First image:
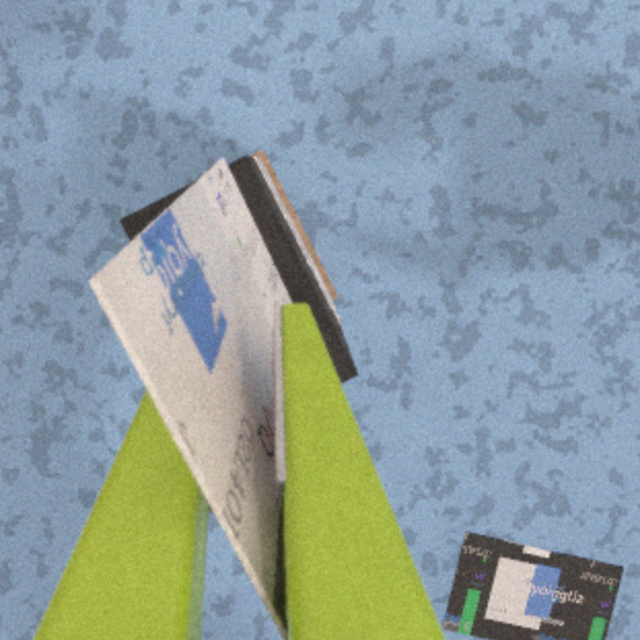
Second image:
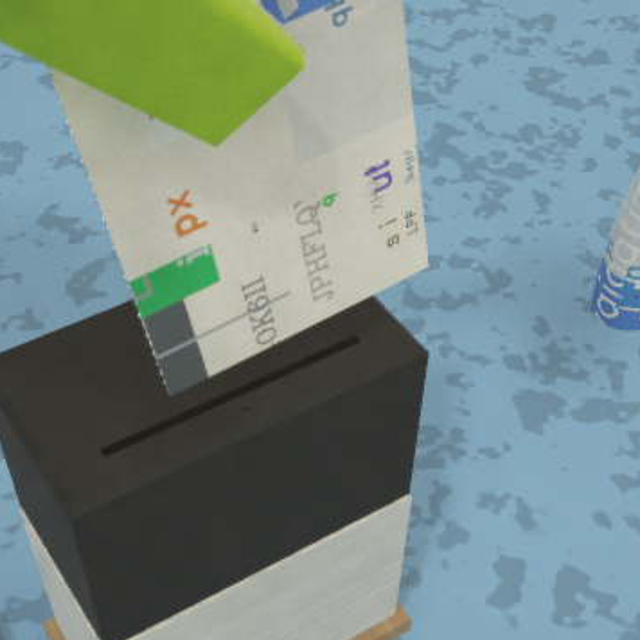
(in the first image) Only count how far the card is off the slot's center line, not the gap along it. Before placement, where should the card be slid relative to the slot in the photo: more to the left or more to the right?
It should be slid more to the right.
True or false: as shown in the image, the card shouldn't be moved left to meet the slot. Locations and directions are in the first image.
True
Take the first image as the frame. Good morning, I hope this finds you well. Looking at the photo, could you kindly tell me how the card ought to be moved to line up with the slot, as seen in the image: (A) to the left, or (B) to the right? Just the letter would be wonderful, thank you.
B
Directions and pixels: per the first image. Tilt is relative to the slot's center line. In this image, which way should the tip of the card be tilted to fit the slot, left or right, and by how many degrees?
Left, 3 degrees
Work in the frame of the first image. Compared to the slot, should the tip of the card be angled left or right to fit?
Left.
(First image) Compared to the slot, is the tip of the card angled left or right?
Right.
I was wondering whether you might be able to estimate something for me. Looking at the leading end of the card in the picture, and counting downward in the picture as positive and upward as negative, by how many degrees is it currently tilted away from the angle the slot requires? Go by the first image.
-10°
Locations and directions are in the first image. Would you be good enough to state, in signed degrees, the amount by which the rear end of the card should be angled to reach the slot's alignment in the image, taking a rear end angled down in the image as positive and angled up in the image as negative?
-10°
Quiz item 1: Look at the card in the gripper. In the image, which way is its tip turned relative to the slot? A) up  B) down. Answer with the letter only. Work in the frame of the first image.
A
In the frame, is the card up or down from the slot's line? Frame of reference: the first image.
It's up from the line in the frame.
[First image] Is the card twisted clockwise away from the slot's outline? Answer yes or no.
Yes
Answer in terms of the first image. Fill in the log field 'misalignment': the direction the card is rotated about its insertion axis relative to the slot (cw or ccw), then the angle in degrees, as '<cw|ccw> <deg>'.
cw 3
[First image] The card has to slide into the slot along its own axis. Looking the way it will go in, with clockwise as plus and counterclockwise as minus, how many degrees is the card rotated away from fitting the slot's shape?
+3°
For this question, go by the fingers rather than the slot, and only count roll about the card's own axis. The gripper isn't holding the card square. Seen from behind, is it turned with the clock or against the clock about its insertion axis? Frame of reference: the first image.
It's turned against the clock.
